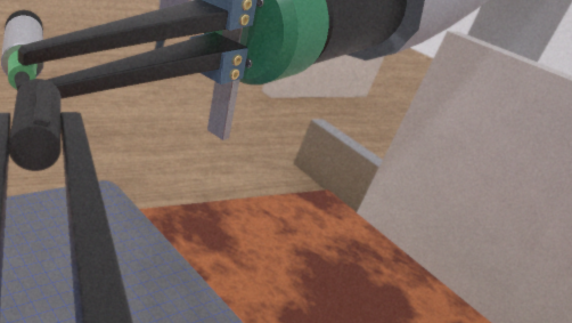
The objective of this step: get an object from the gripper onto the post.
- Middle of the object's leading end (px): (38, 98)
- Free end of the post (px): (21, 89)
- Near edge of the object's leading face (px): (39, 78)
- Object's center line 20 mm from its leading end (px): (36, 124)
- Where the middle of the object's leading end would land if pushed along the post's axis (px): (38, 82)
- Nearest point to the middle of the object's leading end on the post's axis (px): (20, 105)
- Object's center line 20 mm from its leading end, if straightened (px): (39, 125)
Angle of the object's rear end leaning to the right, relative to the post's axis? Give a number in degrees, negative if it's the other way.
-3
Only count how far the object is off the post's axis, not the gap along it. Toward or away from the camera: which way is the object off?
Toward the camera
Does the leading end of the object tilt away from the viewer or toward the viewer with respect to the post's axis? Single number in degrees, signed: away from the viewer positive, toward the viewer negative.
+1
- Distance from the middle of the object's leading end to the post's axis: 7.6 mm
